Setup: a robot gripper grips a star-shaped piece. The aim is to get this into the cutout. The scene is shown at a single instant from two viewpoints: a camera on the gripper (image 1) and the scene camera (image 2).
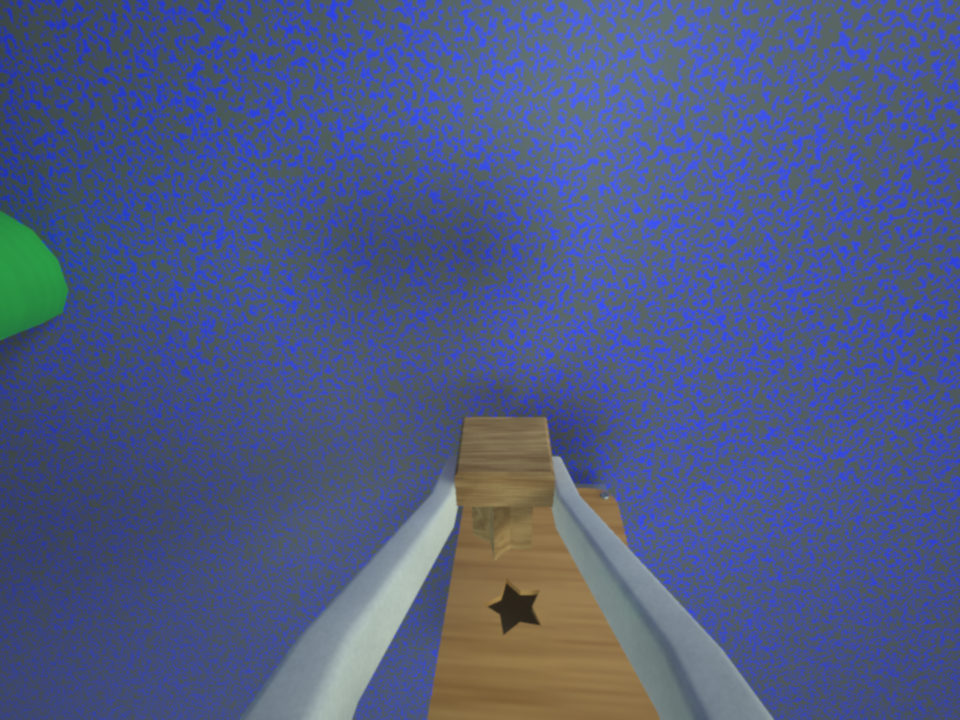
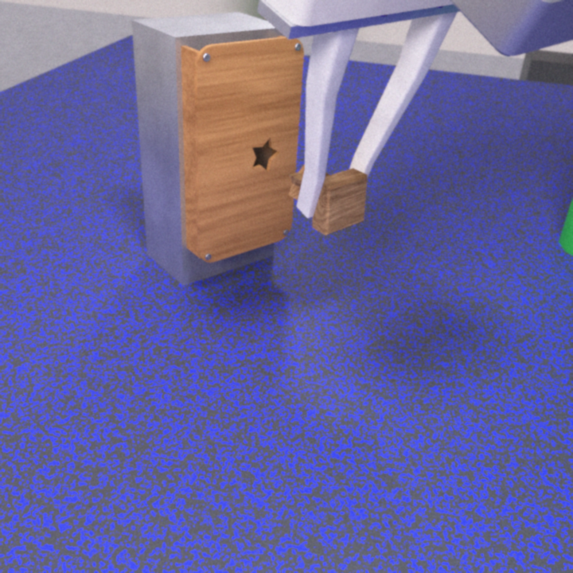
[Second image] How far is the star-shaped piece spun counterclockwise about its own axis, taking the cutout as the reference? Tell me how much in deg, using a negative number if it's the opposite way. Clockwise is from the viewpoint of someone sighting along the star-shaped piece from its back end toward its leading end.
2.8

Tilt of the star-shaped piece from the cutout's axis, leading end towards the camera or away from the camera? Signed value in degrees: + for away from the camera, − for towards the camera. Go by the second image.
1.7

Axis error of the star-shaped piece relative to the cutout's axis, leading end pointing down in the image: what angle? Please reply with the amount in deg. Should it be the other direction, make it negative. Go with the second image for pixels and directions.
0.5

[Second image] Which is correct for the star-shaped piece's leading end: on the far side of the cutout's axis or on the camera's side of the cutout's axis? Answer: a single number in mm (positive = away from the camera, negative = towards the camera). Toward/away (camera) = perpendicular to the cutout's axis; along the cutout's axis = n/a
5.8
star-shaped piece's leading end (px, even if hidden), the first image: (504, 537)
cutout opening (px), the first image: (514, 605)
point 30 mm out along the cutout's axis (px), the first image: (513, 550)
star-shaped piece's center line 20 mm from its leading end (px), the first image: (504, 495)
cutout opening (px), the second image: (264, 155)
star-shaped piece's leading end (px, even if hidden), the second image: (299, 180)
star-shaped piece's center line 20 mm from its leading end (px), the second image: (321, 191)
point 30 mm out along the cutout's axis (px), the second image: (295, 172)
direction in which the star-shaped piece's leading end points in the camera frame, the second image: [-0.60, -0.44, 0.67]
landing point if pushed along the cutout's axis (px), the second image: (268, 163)
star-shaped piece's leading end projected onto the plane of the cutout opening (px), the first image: (506, 591)
